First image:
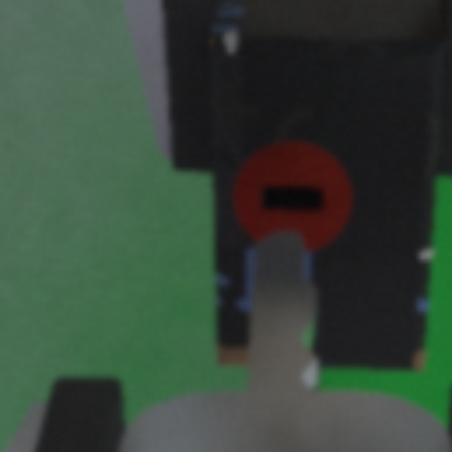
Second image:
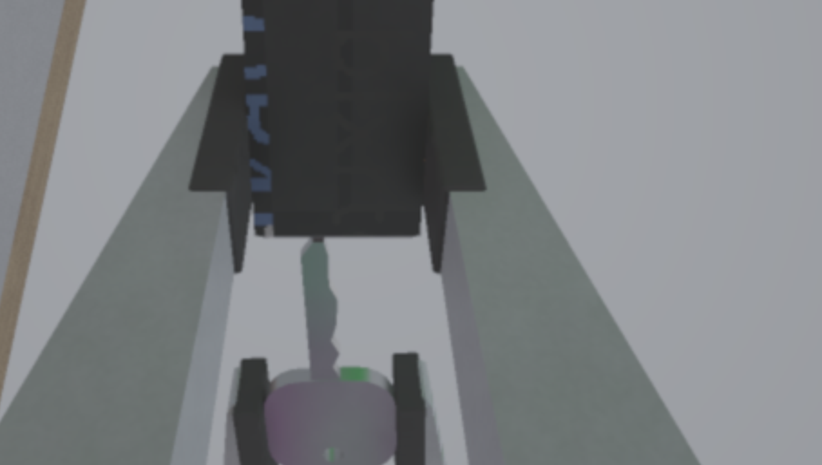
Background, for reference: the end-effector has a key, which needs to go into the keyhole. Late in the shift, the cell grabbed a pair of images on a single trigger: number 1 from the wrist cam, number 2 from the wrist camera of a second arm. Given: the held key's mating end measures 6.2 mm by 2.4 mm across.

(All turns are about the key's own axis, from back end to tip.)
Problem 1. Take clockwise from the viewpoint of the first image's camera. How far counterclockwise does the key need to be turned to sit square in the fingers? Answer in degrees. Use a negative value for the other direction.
0
